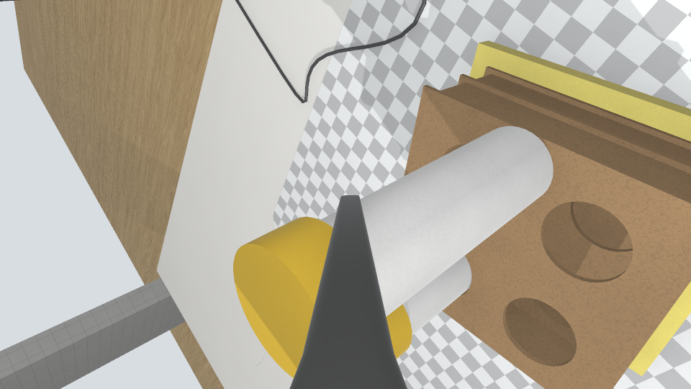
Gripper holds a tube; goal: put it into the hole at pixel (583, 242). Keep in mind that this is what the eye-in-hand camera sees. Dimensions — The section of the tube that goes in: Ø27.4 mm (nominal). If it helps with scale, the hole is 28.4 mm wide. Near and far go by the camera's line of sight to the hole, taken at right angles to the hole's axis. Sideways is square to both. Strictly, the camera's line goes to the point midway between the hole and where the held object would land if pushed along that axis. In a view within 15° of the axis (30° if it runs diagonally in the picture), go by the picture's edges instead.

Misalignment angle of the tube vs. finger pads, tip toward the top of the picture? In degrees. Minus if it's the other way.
+3
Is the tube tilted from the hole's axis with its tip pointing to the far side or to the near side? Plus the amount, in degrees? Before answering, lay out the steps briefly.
If it were straight, the tube would be seen about 33° from end-on
It's seen about 33° from end-on
Its back end leans 33 - 33 = 0°
Answer: 0°
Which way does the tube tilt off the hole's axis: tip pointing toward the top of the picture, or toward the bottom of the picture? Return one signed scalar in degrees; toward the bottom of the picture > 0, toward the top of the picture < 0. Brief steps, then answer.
Tip at (514, 164)
50 mm back along its center line: (426, 220)
If it were straight, that would be at (425, 216)
The difference has a component of 3.1 px toward the bottom of the picture
At about 3.64 px/mm, that's 3.1 / 3.64 = 0.9 mm
Its back end leans asin(0.9 / 50) = 1° that way, so its tip points toward the top of the picture
Answer: -1
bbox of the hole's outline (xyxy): [540, 201, 632, 282]
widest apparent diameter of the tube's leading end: 73 px
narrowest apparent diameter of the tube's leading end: 63 px
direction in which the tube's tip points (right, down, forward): [0.71, -0.34, 0.61]
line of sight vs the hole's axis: 33°
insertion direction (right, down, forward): [0.71, -0.32, 0.62]
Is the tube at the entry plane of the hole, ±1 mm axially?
yes
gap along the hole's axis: 0.5 mm
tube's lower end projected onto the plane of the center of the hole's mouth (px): (515, 163)
